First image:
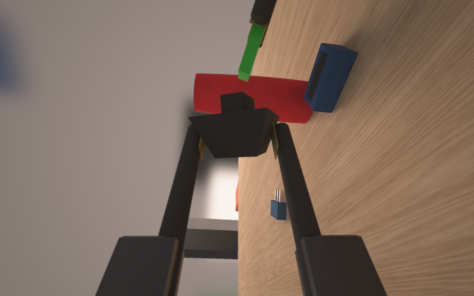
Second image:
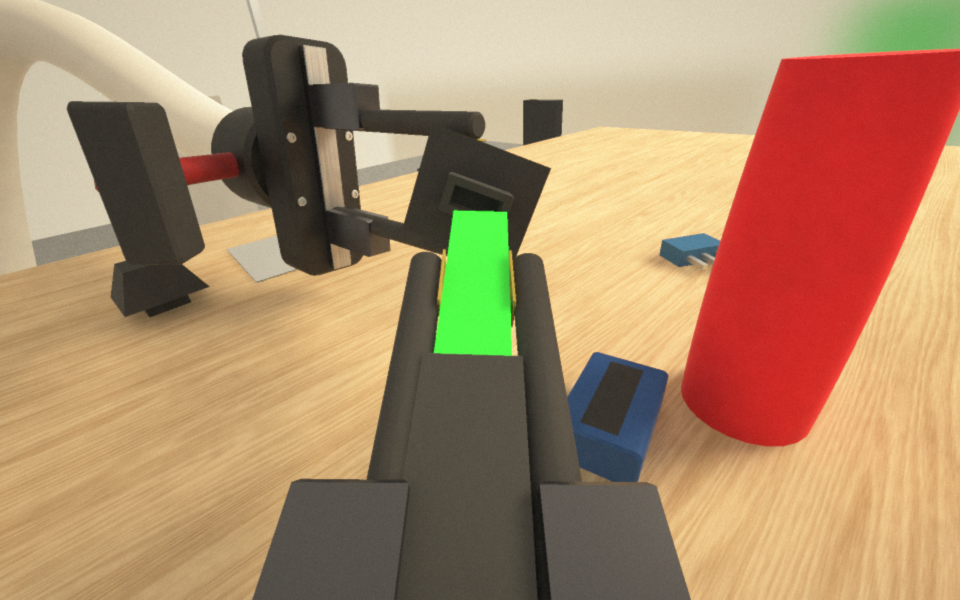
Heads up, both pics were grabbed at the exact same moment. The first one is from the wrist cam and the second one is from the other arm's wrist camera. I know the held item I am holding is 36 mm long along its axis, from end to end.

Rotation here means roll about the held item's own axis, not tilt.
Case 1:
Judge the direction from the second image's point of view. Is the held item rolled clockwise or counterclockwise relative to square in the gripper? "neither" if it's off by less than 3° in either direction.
Clockwise
